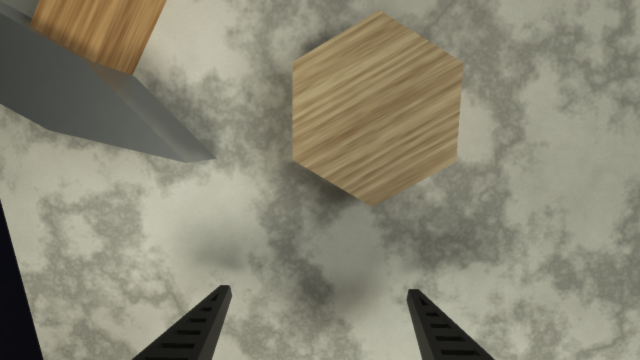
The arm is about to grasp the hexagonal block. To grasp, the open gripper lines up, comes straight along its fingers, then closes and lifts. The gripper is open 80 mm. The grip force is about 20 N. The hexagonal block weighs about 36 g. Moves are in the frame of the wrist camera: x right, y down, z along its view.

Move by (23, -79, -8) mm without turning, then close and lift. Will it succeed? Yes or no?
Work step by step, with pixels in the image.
Open fingertips: (279, 113) and (467, 115)
Their height above the table: 10 mm
Way in: clear.
The fingers overlap it by 7 mm from their tips.
Width at the pads: 67 mm
Once gripped, the pads press on it head-on.
Weight: about 36 g
Center of mass: (372, 114)
The pads can hold that.
Answer: Yes

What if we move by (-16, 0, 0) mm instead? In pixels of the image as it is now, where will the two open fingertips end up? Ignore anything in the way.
(195, 290) and (371, 294)
